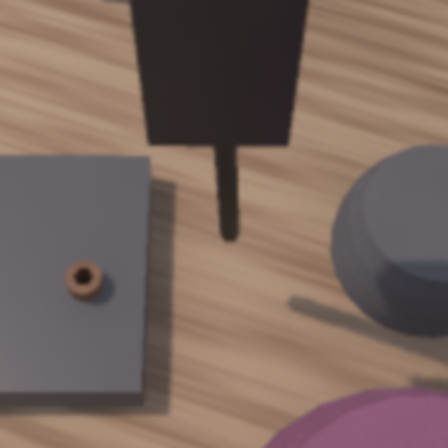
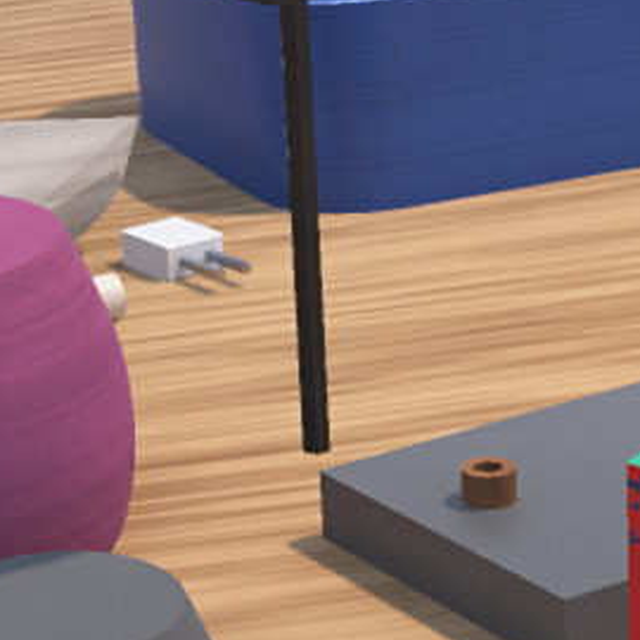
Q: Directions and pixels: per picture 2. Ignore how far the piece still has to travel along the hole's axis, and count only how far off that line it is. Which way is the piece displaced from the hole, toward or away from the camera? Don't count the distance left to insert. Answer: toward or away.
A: toward
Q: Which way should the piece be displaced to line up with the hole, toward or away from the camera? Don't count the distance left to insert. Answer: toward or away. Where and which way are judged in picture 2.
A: away
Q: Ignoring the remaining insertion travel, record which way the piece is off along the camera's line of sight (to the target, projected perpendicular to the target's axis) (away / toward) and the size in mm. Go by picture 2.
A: Toward, 17.5 mm
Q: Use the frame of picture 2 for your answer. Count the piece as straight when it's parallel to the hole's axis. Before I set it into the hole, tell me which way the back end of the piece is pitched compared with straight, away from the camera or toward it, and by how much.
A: Away from the camera by 3°
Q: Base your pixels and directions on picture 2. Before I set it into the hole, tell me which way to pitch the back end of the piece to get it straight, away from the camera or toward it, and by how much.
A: Toward the camera by 3°
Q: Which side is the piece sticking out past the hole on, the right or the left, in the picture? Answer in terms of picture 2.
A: left
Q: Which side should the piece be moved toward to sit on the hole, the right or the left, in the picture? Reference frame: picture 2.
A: right
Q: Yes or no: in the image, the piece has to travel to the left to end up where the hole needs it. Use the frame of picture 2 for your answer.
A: No
